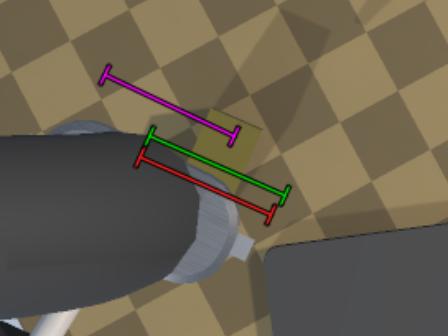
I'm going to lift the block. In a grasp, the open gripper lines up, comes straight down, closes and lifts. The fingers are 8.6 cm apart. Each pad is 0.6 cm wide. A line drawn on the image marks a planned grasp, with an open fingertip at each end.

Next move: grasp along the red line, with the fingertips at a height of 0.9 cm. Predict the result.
It's held firmly, and lifts cleanly.
